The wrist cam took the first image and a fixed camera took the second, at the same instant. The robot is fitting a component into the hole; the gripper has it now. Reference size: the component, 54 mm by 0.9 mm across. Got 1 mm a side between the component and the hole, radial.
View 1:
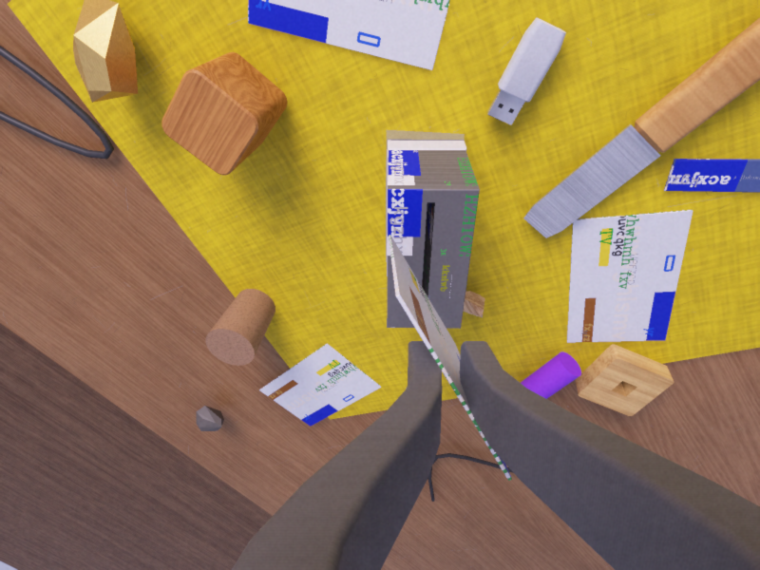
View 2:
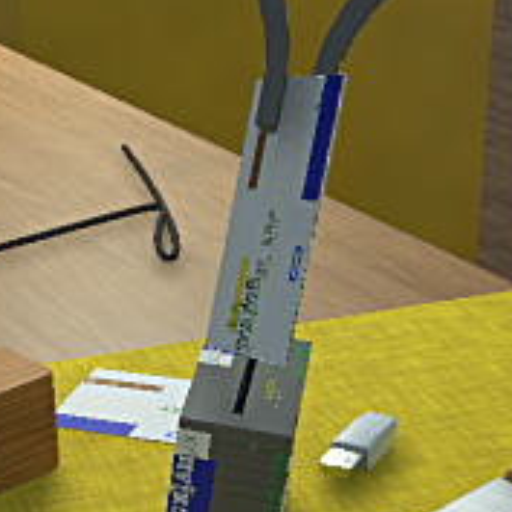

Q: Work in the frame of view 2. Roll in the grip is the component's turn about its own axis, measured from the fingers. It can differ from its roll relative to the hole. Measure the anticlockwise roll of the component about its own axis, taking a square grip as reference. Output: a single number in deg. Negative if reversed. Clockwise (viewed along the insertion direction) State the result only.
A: 31
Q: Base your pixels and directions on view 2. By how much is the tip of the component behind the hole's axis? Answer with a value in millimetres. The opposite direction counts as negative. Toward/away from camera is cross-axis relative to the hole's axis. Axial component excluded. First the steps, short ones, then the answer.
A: View 2: tip at (243, 356), hole at (248, 374)
View 1: tip at (422, 290), hole at (427, 263)
Let g be the gap along the axis, d the offset away from view 2's camera, and s the offset to the right in view 2
s ≈ -2.3 mm
In view 2 it looks 5.5 mm out along the axis: 0.9 g + 0.43 d = 5.5
In view 1 it looks 11.1 mm out along the axis: 0.57 g - 0.82 d + 0.08 s = 11.1
Solving: g = 9.5 mm, d = -7.1 mm
Final answer: -7.1
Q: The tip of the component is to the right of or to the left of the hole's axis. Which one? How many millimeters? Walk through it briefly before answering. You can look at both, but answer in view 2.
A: Tip at (243, 356), hole at (248, 374)
Gap along the axis ≈ 9.6 mm
Pushed straight in, it lands at (239, 383)
Its miss has a component of 7.3 px to the left
Scale that way ≈ 3.17 px/mm
Offset = 7.3 / 3.17 = 2.3 mm
Final answer: left, 2.3 mm
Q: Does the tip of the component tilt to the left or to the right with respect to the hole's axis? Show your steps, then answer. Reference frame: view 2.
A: Tip at (243, 356)
50 mm back along its center line: (275, 195)
If it were straight, that would be at (267, 204)
The difference has a component of 7.0 px to the right
At about 3.33 px/mm, that's 7.0 / 3.33 = 2.1 mm
Its back end leans asin(2.1 / 50) = 2° that way, so its tip points to the left
Final answer: left
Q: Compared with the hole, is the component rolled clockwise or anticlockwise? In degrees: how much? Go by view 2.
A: anticlockwise, 31°
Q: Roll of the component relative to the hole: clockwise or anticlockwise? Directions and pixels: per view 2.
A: anticlockwise
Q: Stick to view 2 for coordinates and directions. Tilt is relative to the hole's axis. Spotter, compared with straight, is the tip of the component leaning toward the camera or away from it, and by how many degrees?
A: Toward the camera, 22°
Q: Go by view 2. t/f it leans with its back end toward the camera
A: false
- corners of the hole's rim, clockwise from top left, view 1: (427, 202), (435, 202), (426, 314), (420, 313)
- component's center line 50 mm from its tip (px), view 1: (437, 335)
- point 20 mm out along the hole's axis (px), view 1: (430, 292)
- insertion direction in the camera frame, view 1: [0.02, -0.59, 0.81]
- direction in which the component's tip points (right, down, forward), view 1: [0.00, -0.24, 0.97]
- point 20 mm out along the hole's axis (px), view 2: (257, 317)
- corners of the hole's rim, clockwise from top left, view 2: (253, 338), (262, 340), (242, 414), (232, 412)
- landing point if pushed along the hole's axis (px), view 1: (421, 277)
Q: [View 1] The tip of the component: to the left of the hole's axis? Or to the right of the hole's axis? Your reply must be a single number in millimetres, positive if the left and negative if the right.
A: 2.9
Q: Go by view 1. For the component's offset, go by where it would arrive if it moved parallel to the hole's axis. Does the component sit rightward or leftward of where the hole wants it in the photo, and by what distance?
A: Leftward, 2.9 mm
